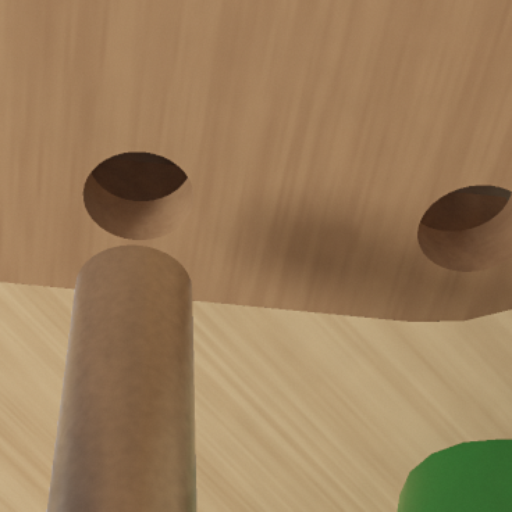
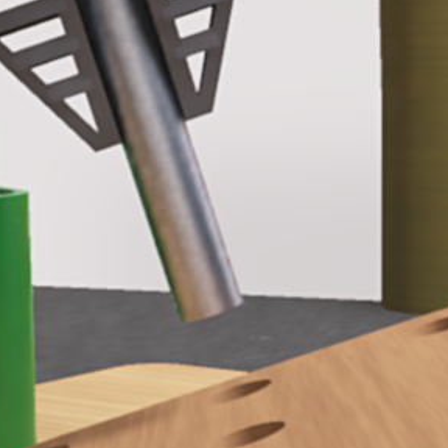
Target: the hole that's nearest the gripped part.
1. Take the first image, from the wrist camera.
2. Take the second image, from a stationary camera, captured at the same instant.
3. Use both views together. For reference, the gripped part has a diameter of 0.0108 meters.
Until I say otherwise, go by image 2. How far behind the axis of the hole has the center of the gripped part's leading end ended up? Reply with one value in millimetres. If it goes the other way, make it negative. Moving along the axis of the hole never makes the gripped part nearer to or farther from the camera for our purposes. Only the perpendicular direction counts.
0
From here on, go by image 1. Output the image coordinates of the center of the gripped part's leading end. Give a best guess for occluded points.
(133,290)
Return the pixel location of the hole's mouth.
(138,197)
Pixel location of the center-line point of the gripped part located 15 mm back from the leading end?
(126,420)
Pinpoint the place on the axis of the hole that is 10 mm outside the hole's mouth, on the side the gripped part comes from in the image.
(135,260)
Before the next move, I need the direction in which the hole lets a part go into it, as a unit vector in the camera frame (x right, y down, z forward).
[0.05, -0.52, 0.85]
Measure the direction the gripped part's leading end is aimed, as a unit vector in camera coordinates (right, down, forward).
[0.06, -0.52, 0.85]
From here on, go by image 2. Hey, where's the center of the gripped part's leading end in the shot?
(211,311)
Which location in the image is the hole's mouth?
(238,392)
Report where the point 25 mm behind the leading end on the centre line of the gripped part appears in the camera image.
(163,162)
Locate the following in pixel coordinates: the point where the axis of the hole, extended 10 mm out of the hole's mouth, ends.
(219,334)
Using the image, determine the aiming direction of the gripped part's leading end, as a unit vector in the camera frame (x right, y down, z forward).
[0.32, 0.93, 0.20]
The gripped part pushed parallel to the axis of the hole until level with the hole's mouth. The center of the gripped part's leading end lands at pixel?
(238,391)
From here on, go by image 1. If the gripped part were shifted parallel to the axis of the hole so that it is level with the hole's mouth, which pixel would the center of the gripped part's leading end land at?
(138,197)
